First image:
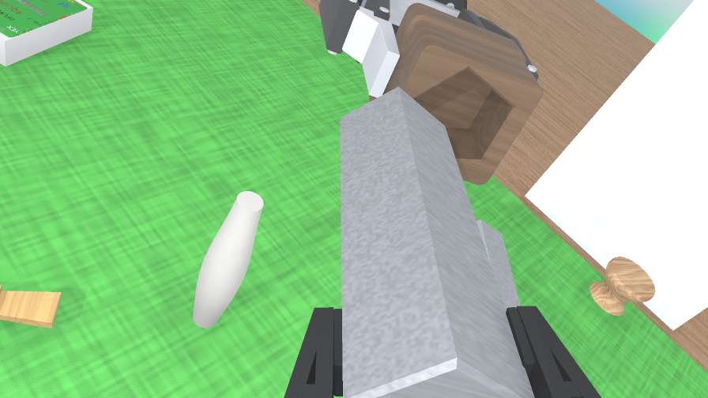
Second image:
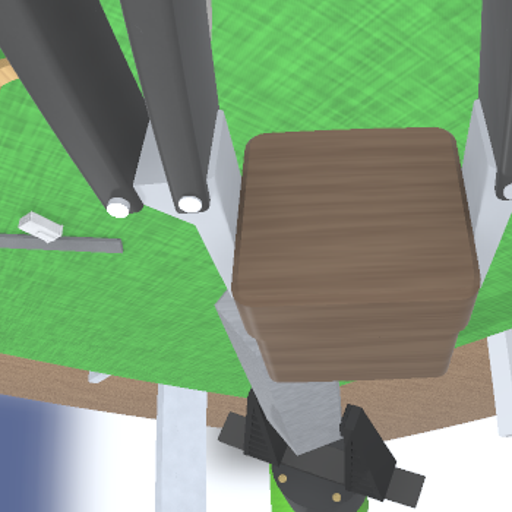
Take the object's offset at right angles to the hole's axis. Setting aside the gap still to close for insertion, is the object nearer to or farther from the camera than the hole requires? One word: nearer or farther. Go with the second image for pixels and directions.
farther
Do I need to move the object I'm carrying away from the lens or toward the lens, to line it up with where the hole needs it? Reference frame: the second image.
I need to move it toward the lens.
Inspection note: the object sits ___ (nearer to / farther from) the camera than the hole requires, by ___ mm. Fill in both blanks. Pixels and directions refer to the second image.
Farther from, 12.4 mm
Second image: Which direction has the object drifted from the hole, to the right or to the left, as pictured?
It has drifted to the left.
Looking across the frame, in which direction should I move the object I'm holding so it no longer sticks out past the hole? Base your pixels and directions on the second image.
To the right.
